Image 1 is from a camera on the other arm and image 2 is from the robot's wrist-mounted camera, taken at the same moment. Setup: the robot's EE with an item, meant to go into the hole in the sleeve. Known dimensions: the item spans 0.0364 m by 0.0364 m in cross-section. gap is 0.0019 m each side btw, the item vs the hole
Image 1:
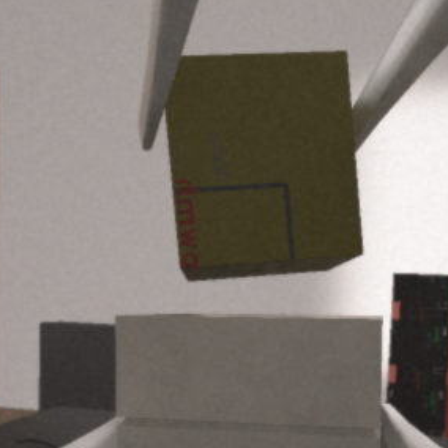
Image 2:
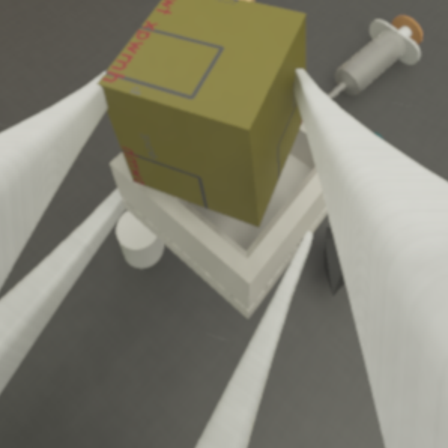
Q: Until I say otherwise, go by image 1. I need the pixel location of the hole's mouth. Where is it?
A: (270, 315)

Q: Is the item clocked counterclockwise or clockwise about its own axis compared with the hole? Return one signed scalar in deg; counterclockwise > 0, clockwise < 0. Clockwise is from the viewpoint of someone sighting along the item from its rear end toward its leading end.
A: 17

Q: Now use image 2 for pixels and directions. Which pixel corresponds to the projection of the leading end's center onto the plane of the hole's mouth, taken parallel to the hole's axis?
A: (223, 166)

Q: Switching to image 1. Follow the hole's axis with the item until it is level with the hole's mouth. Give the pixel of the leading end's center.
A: (265, 315)

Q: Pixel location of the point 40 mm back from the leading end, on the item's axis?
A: (249, 91)

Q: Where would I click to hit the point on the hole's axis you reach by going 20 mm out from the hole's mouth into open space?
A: (271, 230)

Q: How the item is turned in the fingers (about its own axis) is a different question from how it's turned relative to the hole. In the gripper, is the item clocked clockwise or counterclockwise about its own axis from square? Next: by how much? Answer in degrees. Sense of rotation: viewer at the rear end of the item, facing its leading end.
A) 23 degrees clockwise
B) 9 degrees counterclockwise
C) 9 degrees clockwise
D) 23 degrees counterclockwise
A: A

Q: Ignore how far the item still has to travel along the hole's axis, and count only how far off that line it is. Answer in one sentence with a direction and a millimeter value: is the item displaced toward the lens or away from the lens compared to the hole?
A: It is displaced 5.9 mm toward the lens.

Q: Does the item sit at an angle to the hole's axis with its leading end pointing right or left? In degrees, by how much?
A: right, 6 degrees

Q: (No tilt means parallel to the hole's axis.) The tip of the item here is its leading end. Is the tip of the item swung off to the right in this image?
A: Yes.

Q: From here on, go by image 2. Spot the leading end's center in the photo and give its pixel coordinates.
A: (222, 148)

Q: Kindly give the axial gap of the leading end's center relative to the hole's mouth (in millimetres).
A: 10.4 mm

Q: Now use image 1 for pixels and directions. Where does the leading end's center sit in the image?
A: (265, 269)

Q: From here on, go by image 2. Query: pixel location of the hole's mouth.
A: (236, 153)

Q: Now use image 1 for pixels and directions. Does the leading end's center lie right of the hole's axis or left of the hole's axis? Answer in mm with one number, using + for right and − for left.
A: -1.2

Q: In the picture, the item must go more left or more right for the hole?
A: More right

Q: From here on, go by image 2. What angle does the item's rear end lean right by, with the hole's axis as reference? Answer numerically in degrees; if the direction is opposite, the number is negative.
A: -4
